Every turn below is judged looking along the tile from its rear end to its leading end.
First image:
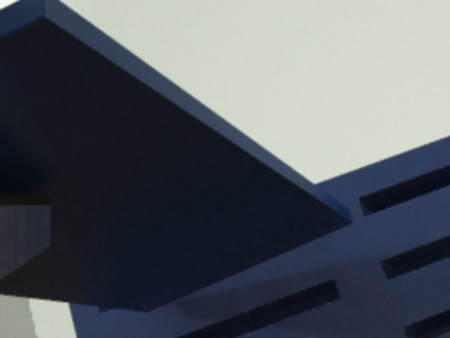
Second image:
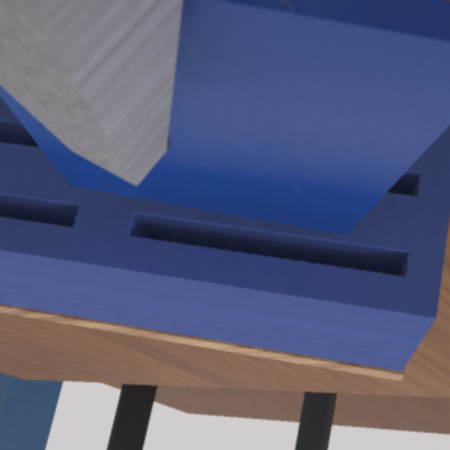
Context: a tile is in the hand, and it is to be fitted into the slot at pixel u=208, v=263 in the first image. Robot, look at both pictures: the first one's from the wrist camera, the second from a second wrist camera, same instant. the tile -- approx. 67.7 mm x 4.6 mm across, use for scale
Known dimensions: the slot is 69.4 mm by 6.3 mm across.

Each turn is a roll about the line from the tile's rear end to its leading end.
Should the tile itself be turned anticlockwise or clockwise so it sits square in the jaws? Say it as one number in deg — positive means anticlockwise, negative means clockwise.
-24
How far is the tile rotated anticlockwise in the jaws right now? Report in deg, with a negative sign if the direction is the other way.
+24
